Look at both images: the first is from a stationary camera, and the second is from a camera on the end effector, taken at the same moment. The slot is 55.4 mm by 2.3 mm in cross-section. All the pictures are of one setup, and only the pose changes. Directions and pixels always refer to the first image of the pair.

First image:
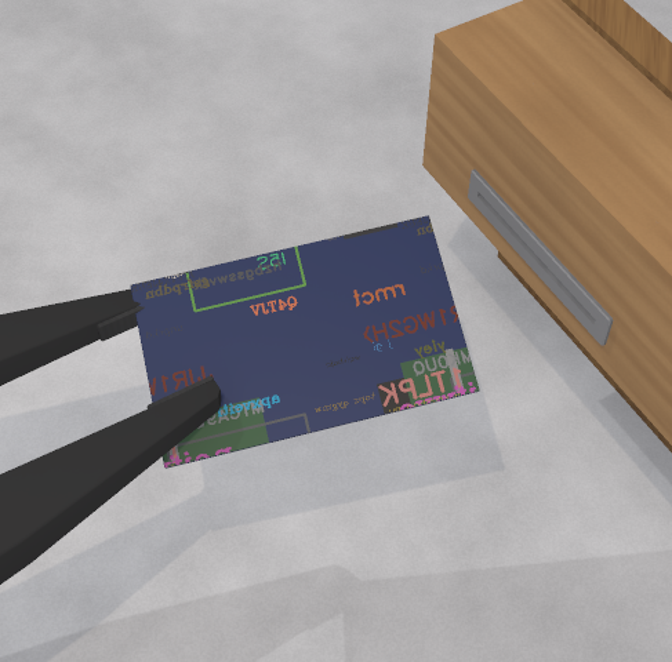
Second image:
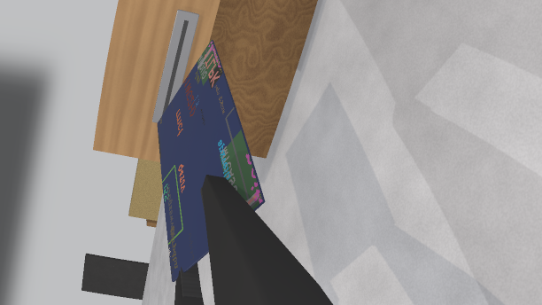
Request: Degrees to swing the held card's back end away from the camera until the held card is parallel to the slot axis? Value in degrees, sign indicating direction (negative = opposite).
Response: -17

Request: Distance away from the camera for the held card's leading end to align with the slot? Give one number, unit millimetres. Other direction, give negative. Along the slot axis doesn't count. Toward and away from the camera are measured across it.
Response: -2.6

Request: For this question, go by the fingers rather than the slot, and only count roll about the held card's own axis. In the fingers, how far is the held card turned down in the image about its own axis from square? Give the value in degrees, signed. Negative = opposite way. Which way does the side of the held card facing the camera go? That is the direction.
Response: 12

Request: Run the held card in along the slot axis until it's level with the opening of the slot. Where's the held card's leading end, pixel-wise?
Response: x=532, y=262

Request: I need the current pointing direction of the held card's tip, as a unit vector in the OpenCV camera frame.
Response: [0.97, -0.23, 0.08]

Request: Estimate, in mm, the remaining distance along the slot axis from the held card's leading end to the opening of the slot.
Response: 27.3 mm

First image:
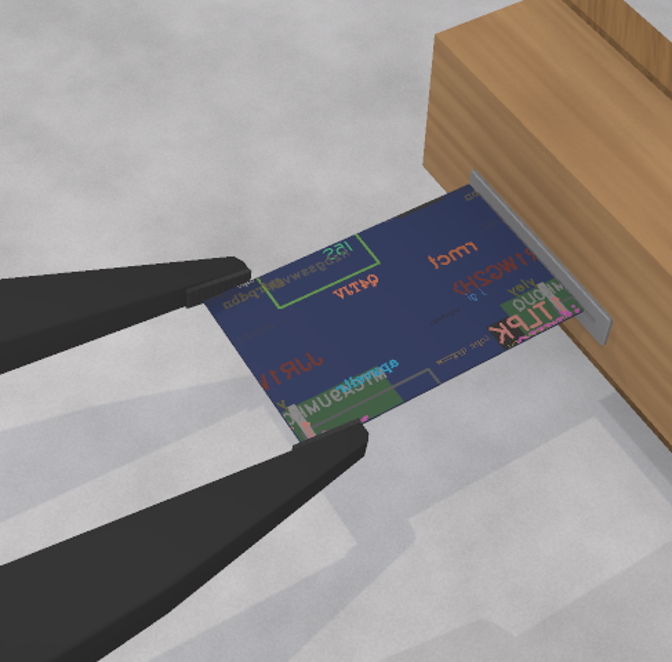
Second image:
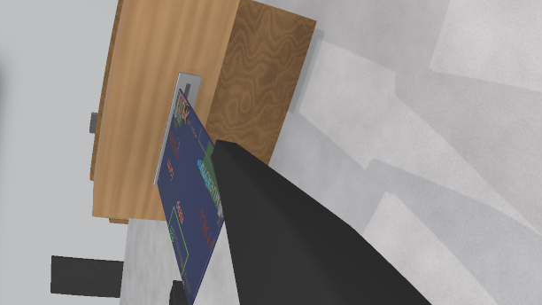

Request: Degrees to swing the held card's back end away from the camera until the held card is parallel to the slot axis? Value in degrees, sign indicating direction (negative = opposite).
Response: 0

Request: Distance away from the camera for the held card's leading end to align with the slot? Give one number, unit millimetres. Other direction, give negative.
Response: 3.0

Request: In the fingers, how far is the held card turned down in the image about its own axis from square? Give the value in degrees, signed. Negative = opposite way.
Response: 0

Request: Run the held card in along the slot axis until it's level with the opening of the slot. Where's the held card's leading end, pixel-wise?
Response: x=532, y=241

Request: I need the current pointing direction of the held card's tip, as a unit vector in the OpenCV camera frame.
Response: [0.84, -0.41, 0.37]

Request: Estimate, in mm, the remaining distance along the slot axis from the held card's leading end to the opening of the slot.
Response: 2.9 mm

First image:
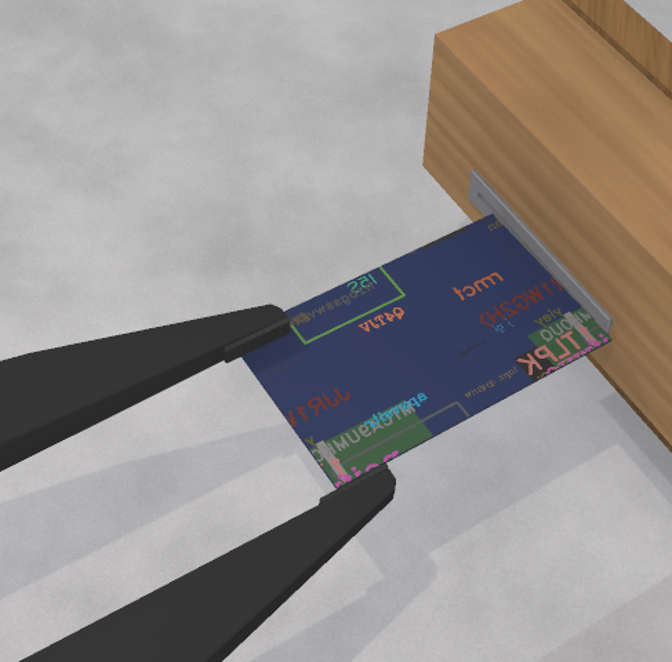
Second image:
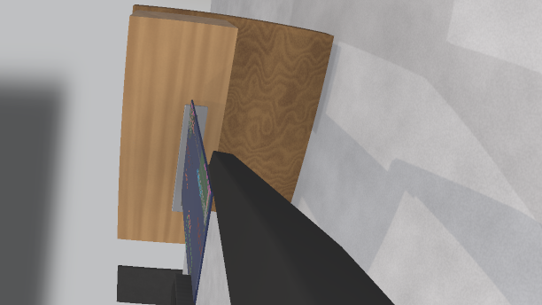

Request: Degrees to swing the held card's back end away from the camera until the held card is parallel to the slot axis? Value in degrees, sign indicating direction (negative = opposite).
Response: 0

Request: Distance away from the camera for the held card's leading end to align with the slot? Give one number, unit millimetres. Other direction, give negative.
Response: 6.7

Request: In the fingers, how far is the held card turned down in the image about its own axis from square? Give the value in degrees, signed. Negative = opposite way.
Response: -8

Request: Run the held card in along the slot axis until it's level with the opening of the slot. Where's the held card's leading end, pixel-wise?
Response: x=554, y=272

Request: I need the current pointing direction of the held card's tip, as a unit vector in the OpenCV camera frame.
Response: [0.83, -0.41, 0.37]

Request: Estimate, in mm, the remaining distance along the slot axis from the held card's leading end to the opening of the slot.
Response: 1.7 mm

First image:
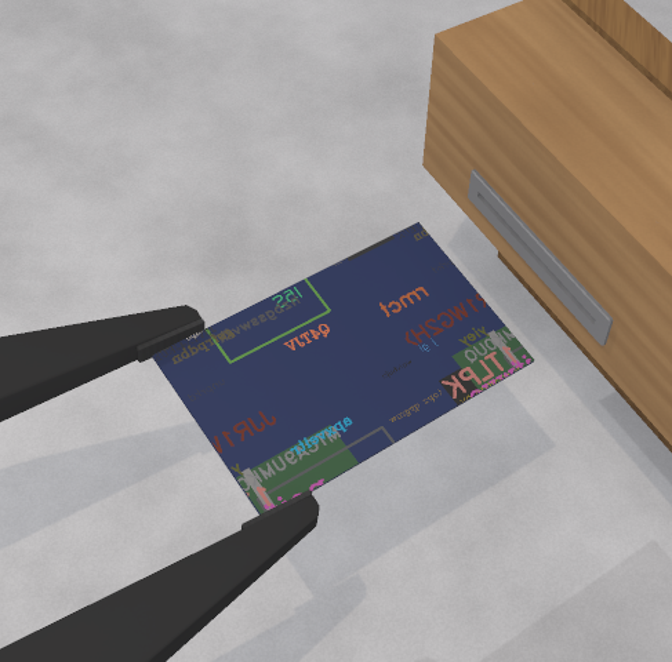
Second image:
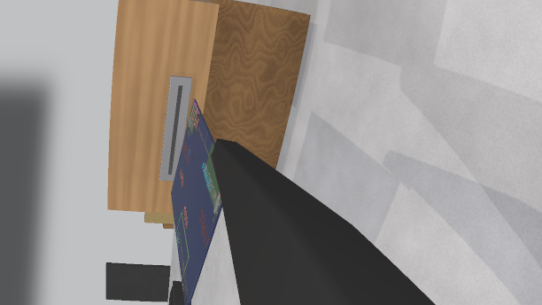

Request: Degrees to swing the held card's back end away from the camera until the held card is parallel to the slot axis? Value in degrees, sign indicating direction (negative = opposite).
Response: 2

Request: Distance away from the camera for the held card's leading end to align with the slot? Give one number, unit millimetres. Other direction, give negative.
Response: -2.3

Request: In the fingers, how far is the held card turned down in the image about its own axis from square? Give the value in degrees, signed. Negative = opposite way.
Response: 0

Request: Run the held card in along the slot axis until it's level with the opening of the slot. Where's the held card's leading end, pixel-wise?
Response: x=532, y=261

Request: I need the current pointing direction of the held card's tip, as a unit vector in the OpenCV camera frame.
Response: [0.81, -0.44, 0.39]

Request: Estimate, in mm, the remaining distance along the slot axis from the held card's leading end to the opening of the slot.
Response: 20.1 mm
